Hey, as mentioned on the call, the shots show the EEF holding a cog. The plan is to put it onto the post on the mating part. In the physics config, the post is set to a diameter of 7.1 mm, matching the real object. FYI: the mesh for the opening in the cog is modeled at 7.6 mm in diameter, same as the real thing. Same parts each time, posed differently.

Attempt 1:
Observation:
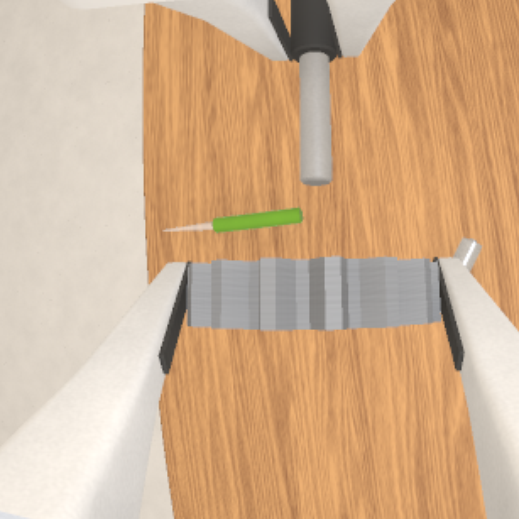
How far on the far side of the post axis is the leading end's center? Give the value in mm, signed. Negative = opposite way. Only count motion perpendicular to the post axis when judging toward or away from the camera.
-7.7
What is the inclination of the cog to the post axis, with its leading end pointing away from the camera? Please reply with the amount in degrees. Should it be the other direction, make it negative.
0.0
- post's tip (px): (316, 182)
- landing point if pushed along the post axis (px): (310, 174)

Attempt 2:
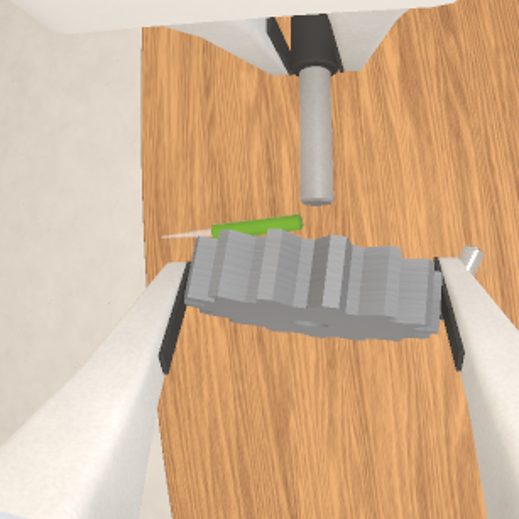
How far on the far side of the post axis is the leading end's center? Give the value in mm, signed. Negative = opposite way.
-4.3
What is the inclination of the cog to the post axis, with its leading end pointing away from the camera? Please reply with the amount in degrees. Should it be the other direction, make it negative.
8.2
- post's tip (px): (317, 203)
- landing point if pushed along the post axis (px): (315, 199)

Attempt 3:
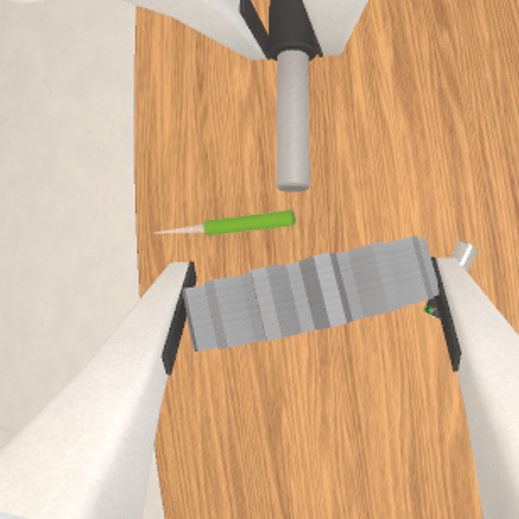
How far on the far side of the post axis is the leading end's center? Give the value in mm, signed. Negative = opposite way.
-0.7
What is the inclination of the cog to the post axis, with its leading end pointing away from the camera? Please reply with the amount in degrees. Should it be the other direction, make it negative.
-0.2
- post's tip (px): (293, 189)
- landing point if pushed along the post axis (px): (302, 188)

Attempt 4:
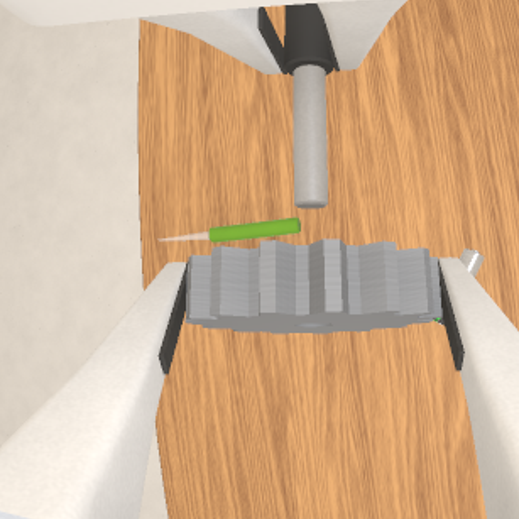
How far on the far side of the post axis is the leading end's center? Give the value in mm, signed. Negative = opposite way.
-0.2
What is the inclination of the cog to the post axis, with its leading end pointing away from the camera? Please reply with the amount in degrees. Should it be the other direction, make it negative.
5.7
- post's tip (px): (311, 206)
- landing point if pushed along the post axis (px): (311, 206)

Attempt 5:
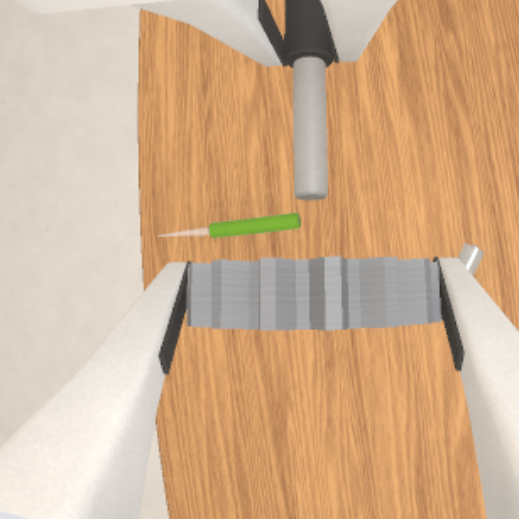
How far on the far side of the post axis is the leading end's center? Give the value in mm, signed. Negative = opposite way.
0.0
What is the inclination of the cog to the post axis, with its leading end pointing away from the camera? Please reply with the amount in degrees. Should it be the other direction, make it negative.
0.0
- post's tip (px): (311, 197)
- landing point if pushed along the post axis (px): (311, 197)

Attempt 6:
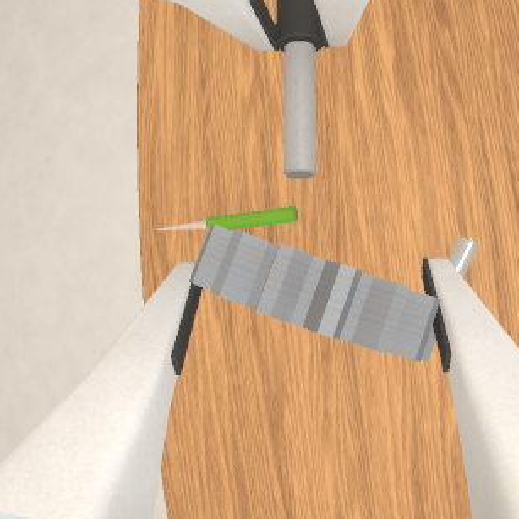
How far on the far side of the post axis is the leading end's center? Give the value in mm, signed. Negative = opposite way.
-3.2
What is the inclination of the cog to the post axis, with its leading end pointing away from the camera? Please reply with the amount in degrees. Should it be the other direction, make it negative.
-1.2
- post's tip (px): (300, 175)
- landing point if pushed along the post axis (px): (324, 171)

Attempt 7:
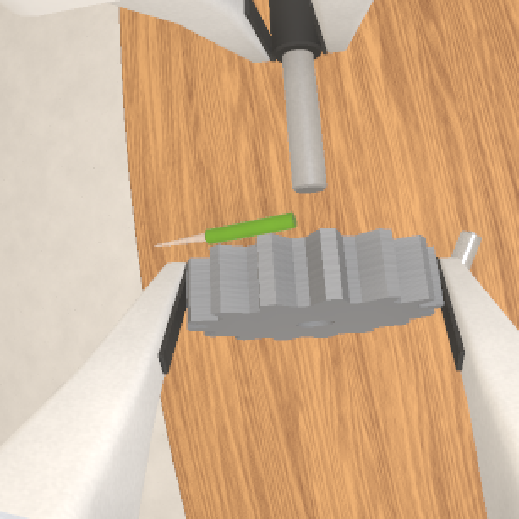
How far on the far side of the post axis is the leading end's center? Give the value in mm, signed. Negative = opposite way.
1.2
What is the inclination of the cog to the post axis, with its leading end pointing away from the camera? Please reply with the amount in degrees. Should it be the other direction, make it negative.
9.3
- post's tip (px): (310, 190)
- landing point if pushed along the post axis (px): (303, 191)
